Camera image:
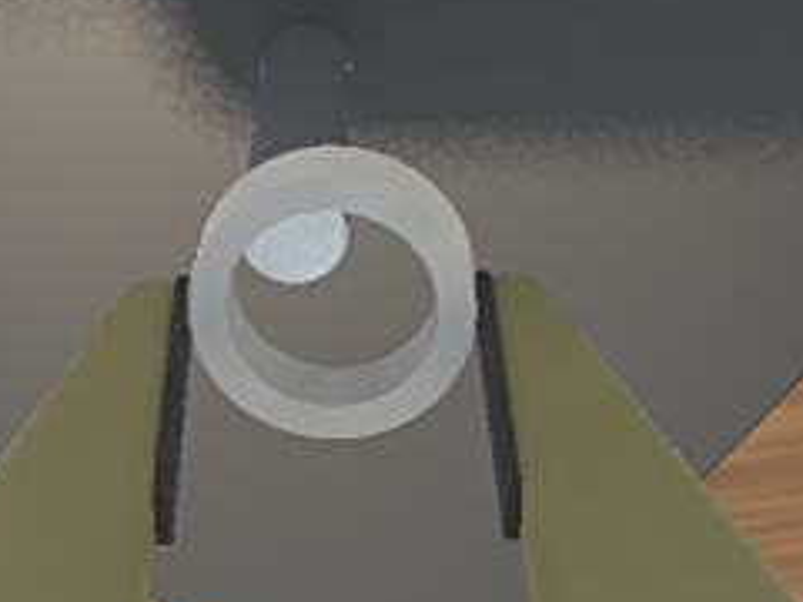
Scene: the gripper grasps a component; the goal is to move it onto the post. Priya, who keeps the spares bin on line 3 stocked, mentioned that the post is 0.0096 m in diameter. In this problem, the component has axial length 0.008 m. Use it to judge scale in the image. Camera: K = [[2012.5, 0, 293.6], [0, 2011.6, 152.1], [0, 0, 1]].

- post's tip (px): (293, 235)
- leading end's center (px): (335, 275)
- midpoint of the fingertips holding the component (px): (333, 297)
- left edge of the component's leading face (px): (197, 265)
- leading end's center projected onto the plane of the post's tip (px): (335, 269)
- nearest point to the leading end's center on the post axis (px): (292, 241)

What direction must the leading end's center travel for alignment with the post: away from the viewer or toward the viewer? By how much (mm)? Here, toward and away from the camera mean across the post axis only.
toward, 3.2 mm

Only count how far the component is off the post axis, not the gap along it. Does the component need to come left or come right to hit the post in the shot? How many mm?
Left, 4.0 mm

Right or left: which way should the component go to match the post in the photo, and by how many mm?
Left, 4.0 mm

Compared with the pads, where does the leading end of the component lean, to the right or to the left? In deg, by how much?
right, 3.2°

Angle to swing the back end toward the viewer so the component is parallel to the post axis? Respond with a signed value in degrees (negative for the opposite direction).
-4.2

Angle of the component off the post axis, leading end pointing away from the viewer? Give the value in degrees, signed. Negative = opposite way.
4.2
